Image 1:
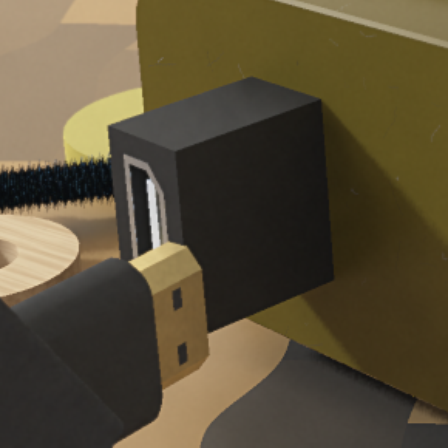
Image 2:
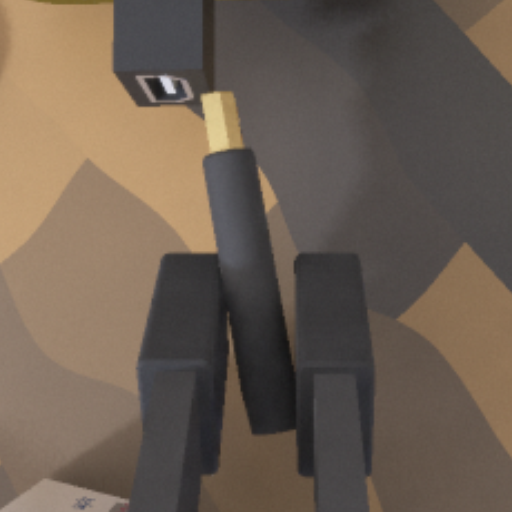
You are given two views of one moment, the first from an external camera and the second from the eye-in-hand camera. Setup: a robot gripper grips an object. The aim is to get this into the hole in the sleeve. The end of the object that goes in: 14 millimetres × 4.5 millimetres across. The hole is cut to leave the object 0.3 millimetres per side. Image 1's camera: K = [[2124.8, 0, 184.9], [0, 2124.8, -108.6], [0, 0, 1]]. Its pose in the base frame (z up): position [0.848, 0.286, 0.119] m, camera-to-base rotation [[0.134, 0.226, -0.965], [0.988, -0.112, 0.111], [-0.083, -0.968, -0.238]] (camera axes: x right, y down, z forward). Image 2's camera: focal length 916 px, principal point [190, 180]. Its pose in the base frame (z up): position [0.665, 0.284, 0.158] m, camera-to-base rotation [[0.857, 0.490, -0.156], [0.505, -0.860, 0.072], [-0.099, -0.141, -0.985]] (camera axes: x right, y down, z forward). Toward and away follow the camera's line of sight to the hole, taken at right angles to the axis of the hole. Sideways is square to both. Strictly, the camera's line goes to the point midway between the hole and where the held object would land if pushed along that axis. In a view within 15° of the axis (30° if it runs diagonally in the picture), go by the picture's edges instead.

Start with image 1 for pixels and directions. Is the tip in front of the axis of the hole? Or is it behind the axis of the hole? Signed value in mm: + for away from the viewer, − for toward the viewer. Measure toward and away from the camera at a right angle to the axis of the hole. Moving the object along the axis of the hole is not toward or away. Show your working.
Image 1: tip at [191, 306], hole at [149, 232]
Image 2: tip at [219, 101], hole at [167, 89]
Let g be the gap along the axis, d the offset away from image 1's camera, and s the offset downward in image 1
s ≈ 9.0 mm
In image 1 it looks -1.5 mm out along the axis: 0.85 g + 0.53 d - 0.01 s = -1.5
In image 2 it looks 8.0 mm across the axis (right is positive): -0.81 d + 0.58 s = 8.0
Solving: g = 0.5 mm, d = -3.4 mm
=> -3.4

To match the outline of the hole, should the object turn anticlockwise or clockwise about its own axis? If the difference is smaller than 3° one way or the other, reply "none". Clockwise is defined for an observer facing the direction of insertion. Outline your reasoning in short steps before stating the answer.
Across its tip, its midline runs from [185, 245] to [197, 367]
Matched to the hole, that would run from [186, 245] to [196, 367]
So it's rolled about 1° anticlockwise
=> none

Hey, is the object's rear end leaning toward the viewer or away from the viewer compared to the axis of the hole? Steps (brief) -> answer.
Tip at [191, 306]
10 mm back along its center line: [126, 342]
If it were straight, that would be at [115, 338]
The difference has a component of 7.3 px toward the viewer
At about 4.9 px/mm, that's 7.3 / 4.9 = 1.5 mm
Its rear end leans asin(1.5 / 10) = 9° that way, so its tip points away from the viewer
=> Toward

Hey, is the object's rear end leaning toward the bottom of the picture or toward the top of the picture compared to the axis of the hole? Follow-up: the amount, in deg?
Down, 4°
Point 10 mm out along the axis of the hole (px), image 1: [73, 260]
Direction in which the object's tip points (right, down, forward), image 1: [0.67, -0.23, 0.70]
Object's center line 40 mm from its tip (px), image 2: [266, 368]
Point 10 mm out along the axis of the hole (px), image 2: [166, 157]
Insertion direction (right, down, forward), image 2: [0.00, -0.99, 0.14]
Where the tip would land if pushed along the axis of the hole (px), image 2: [219, 98]
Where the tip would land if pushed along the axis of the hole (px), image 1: [195, 305]

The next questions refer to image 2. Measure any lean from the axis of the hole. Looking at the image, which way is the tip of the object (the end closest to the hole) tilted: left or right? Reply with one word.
left
